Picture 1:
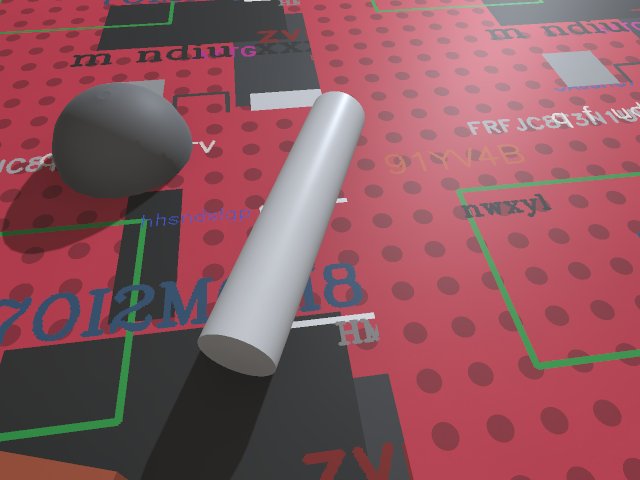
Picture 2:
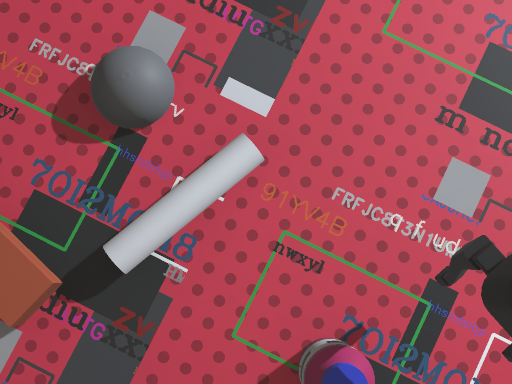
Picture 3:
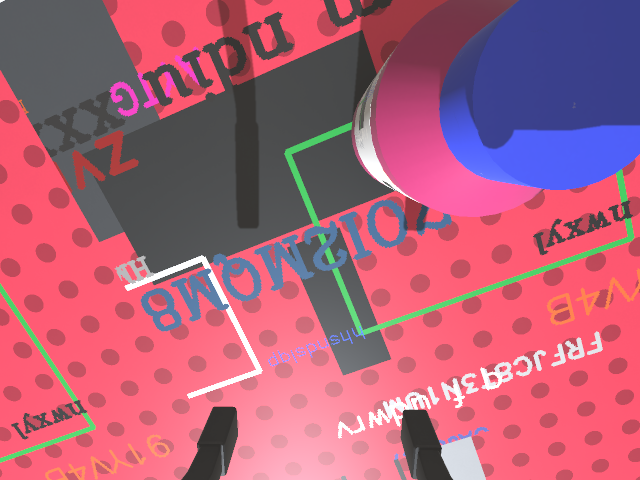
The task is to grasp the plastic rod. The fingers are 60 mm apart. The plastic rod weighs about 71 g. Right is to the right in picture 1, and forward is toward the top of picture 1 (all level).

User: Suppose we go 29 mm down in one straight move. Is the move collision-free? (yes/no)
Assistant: yes
